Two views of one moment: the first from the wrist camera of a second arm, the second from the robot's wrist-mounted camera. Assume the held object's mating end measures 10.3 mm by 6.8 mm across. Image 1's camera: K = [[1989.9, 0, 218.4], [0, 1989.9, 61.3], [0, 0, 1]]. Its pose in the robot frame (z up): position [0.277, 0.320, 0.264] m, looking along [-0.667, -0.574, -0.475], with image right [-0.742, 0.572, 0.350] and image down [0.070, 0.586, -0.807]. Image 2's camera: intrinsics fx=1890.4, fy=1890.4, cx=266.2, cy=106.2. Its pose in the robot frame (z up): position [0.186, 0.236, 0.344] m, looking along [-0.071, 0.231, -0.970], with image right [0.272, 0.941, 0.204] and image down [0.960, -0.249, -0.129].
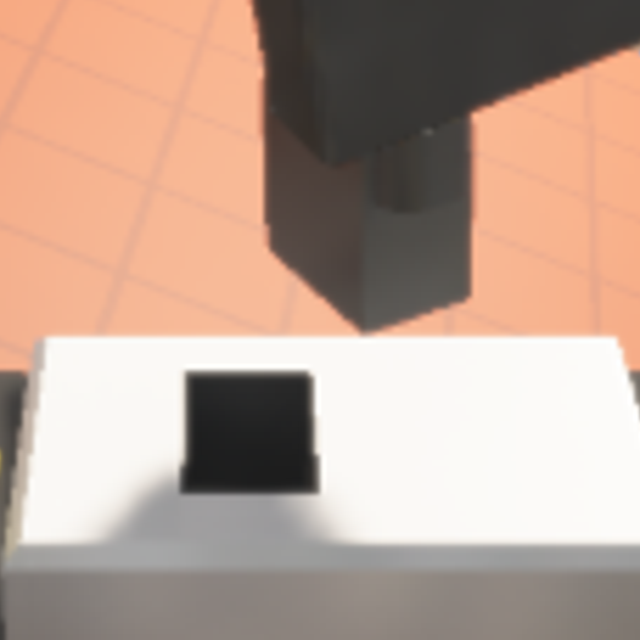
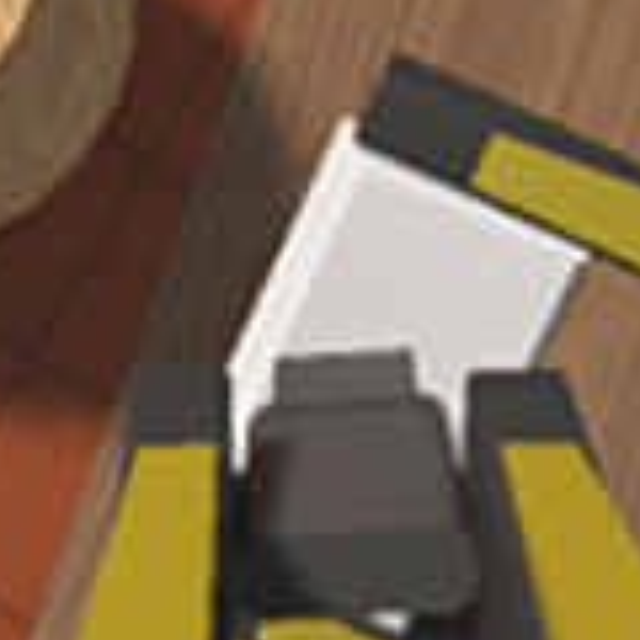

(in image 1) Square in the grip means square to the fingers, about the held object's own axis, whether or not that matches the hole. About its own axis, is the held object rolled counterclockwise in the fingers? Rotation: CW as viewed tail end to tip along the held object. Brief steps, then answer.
Across its tip, its midline runs from [315, 293] to [415, 260]
Square in the fingers, that would run from [313, 291] to [417, 262]
So it's rolled about 4° counterclockwise
So: yes
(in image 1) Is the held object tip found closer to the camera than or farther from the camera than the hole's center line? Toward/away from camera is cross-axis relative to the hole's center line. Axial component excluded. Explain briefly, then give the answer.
Image 1: tip at [366, 276], hole at [249, 429]
Image 2: tip at [345, 393], hole at [353, 454]
Let g be the gap along the axis, d the offset away from image 1's camera, and s the offset to the right in image 1
s ≈ 6.2 mm
In image 1 it looks 8.4 mm out along the axis: 0.79 g + 0.61 d - 0.02 s = 8.4
In image 2 it looks -4.5 mm out along the axis: 0.35 g - 0.55 d - 0.76 s = -4.5
Solving: g = 7.4 mm, d = 4.3 mm
So: farther
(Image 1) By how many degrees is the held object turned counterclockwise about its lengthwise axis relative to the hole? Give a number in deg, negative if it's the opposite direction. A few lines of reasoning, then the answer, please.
Across its tip, its midline runs from [315, 293] to [415, 260]
Matched to the hole, that would run from [307, 278] to [425, 275]
So it's rolled about 28° counterclockwise
So: 28
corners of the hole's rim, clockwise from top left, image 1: [186, 372], [309, 372], [317, 491], [183, 491]
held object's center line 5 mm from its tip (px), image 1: [365, 198]
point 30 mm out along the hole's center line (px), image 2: [379, 622]
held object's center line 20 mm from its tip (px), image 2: [352, 502]
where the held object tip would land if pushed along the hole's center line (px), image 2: [341, 362]
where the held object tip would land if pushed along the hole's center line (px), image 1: [361, 385]
